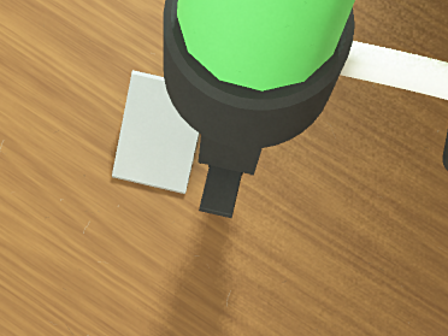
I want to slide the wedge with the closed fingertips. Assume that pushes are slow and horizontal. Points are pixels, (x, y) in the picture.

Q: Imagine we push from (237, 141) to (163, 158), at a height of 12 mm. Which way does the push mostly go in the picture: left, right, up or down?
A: left

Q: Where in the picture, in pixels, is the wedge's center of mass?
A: (162, 124)

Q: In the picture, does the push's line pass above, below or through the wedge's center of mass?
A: Below it

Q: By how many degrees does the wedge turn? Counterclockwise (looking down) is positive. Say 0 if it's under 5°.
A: -27
